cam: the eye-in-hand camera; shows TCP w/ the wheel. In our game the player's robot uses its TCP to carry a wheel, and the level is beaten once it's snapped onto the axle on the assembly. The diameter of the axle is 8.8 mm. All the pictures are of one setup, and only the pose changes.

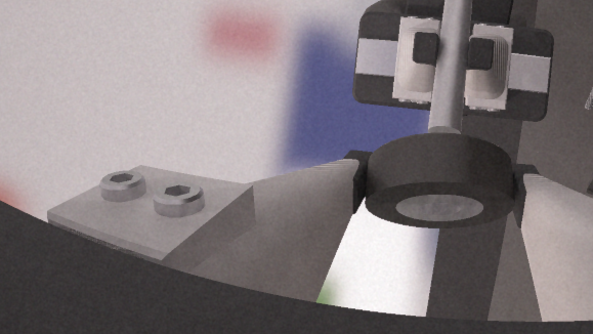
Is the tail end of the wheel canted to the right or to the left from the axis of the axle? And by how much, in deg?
right, 6 degrees
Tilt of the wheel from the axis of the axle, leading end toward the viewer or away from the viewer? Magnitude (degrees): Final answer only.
away, 6 degrees
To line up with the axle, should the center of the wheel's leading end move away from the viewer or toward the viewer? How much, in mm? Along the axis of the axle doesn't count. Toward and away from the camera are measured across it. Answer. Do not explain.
away, 5.9 mm
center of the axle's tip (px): (444, 132)
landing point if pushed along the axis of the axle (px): (444, 123)

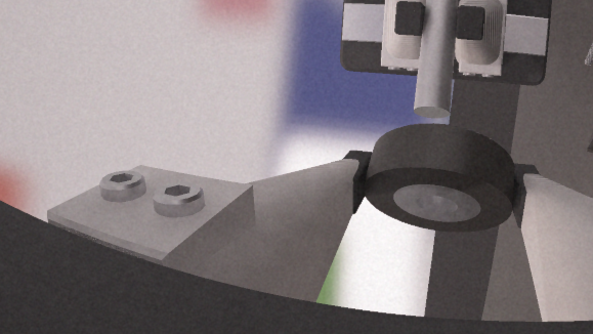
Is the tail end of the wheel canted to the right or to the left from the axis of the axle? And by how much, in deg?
left, 4 degrees
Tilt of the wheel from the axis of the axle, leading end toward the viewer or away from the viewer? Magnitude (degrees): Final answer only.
away, 18 degrees
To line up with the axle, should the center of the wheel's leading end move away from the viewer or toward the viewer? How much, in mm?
toward, 3.5 mm
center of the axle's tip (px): (431, 112)
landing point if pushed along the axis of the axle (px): (447, 118)
